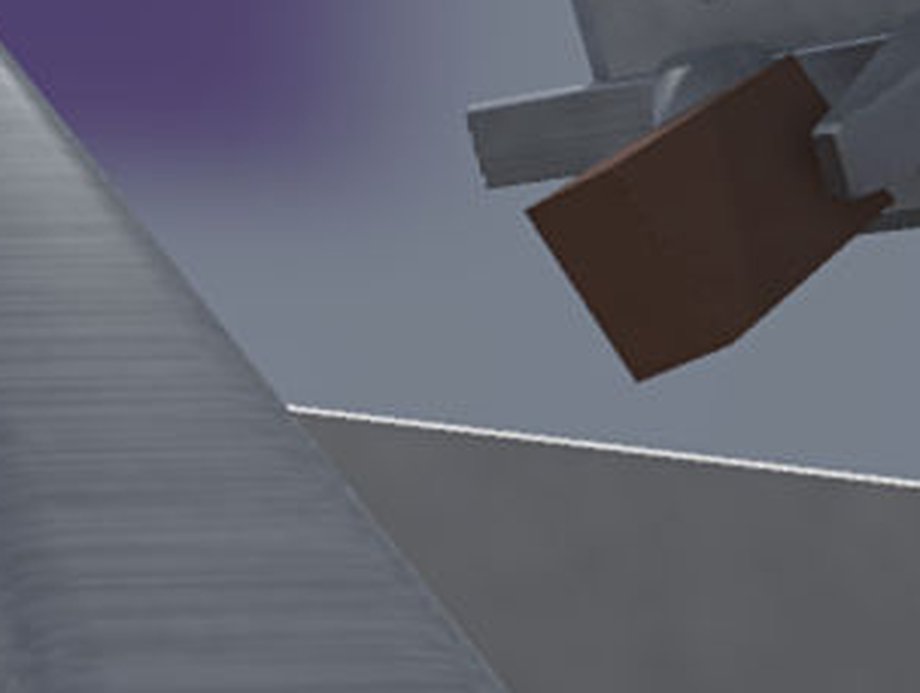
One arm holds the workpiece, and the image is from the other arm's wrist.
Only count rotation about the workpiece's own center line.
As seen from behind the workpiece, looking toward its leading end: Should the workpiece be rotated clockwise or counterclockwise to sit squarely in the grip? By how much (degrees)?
counterclockwise, 18°
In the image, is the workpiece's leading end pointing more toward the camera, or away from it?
toward
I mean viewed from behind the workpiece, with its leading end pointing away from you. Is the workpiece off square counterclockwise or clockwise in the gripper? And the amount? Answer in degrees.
clockwise, 18°
